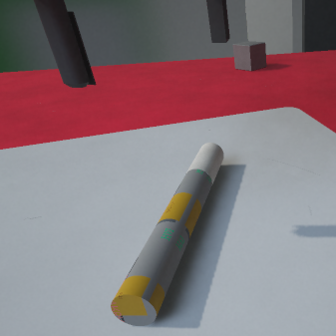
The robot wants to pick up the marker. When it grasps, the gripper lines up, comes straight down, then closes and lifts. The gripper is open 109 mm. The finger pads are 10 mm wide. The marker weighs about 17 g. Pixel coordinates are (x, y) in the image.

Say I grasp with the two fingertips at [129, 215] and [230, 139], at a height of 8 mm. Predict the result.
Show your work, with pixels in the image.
Way in: clear.
The fingers overlap it by 8 mm from their tips.
They meet a corner or a slope.
That's too steep for friction to hold.
Answer: It slips out as the fingers close.
